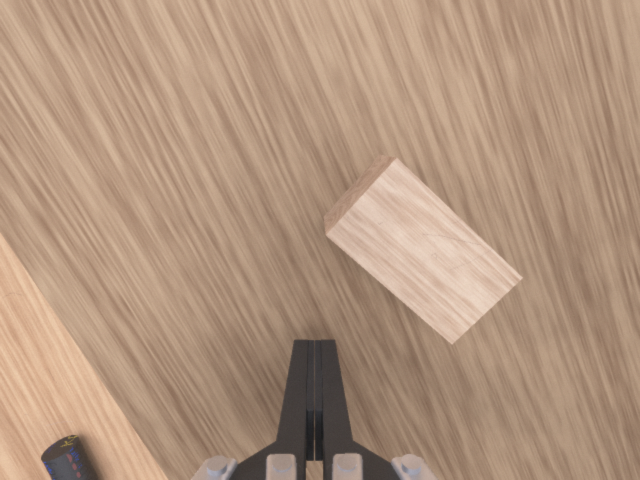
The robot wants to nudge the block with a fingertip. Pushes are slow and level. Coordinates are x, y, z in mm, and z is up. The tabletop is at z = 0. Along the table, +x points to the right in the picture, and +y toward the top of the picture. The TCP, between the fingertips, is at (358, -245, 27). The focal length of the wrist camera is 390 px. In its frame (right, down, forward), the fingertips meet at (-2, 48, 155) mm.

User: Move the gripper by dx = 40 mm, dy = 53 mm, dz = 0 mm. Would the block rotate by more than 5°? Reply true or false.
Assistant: true

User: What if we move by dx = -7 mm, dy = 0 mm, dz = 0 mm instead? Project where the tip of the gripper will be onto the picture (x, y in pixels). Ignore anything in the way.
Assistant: (296, 360)

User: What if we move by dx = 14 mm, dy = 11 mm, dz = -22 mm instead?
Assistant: (345, 311)

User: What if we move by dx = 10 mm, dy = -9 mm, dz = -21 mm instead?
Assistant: (336, 353)

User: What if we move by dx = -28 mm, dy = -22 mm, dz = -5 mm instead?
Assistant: (247, 401)

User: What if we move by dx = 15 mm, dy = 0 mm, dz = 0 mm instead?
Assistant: (351, 360)
